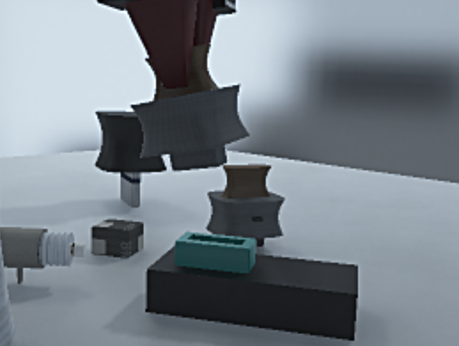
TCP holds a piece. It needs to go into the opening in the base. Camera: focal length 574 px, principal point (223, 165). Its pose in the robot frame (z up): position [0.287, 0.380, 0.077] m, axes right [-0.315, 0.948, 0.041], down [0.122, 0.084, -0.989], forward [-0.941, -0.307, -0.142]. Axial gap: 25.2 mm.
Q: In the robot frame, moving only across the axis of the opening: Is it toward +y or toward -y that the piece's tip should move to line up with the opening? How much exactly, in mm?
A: +y, 5.7 mm
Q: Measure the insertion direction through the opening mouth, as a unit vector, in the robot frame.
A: [0.00, 0.00, -1.00]
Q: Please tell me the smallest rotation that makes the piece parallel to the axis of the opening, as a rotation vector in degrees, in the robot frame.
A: [-12, -4, 0]
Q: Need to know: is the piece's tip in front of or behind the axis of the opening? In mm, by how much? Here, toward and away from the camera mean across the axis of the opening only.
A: Can't tell exactly from this view: probably between 6.0 mm in front and 4.0 mm behind. A closer look or another angle would help.
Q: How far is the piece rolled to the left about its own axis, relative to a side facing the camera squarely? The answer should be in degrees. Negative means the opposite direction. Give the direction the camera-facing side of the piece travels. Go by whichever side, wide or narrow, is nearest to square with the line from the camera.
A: +35
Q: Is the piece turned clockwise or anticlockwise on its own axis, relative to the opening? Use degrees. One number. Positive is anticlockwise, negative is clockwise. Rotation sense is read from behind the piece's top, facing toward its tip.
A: -17
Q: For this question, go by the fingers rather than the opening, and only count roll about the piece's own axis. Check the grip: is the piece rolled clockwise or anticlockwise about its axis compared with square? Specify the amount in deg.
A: clockwise, 18 degrees
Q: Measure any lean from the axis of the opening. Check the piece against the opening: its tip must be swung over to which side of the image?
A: Left
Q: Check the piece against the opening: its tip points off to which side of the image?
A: Right
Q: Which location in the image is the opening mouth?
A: (216, 239)
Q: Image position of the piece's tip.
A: (199, 167)
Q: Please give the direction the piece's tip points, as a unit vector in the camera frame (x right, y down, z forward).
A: [0.19, 0.97, 0.14]
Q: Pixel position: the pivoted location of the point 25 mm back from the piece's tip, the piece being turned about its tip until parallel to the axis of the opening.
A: (202, 92)
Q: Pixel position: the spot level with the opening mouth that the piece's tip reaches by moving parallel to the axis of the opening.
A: (197, 240)
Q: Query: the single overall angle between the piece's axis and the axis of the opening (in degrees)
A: 13 degrees
